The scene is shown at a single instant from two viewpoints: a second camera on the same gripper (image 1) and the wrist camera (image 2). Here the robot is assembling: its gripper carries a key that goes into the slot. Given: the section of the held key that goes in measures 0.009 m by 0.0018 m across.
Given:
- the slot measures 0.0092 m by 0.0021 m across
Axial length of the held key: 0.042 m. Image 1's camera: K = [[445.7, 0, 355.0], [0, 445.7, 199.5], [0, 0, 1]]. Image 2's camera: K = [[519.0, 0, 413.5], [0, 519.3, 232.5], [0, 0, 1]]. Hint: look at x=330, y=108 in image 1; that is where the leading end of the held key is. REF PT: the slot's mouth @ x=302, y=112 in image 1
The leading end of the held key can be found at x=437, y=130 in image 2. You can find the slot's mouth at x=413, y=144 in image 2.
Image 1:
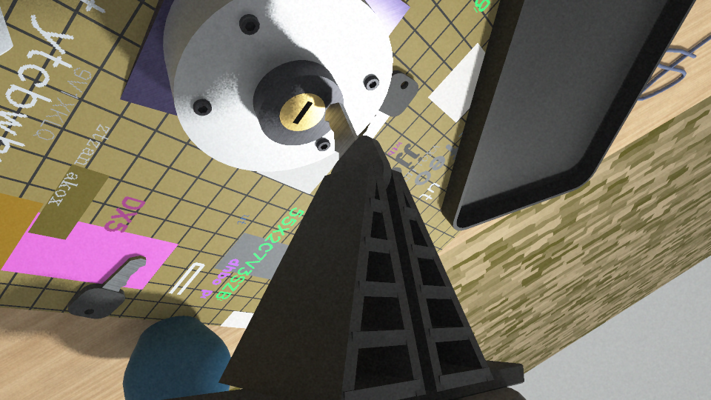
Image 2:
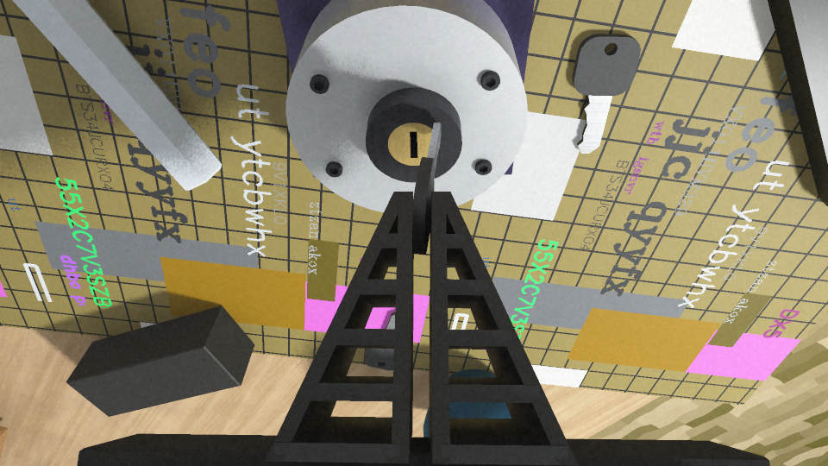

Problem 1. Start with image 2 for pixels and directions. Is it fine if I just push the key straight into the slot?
No. Tilt the key's tail end 7° right, pivoting on its leading end. Shift the key 6.9 mm left and 5.6 mm away from the camera. Then slide it straight in.
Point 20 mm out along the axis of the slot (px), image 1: x=323, y=156
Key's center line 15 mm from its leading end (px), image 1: x=342, y=137
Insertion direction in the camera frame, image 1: [-0.36, -0.74, 0.56]
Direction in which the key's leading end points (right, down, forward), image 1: [-0.28, -0.72, 0.64]
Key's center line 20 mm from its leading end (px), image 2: x=429, y=174
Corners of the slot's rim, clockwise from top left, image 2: x=409, y=131, x=416, y=131, x=417, y=157, x=410, y=157
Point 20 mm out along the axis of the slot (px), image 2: x=412, y=189
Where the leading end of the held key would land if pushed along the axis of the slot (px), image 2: x=437, y=128
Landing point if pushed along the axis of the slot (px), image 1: x=329, y=106
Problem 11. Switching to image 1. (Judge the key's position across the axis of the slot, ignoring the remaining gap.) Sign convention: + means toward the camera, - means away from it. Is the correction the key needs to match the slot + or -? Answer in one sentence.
The correction is +.
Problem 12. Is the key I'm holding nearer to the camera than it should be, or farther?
It's farther than it should be.
